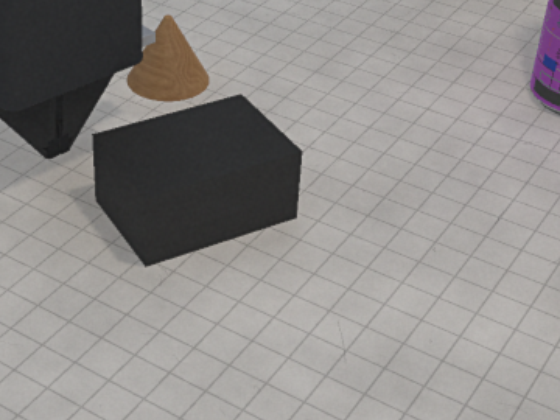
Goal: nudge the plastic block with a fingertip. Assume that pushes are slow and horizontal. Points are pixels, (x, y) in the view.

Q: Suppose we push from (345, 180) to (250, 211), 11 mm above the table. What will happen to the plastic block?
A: It slides, and turns clockwise by about 40° (seen from above).
